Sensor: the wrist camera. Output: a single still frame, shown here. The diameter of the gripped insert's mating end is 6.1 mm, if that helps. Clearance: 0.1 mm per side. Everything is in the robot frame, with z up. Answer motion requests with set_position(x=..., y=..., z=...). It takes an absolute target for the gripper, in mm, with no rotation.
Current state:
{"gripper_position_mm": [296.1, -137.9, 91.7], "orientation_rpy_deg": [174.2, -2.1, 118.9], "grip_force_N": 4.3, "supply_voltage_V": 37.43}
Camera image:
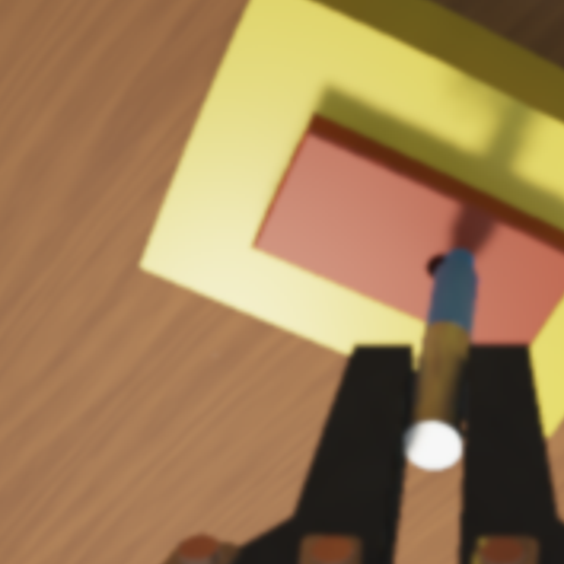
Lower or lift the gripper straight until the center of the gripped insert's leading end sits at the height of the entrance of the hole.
set_position(x=296.1, y=-137.9, z=91.3)
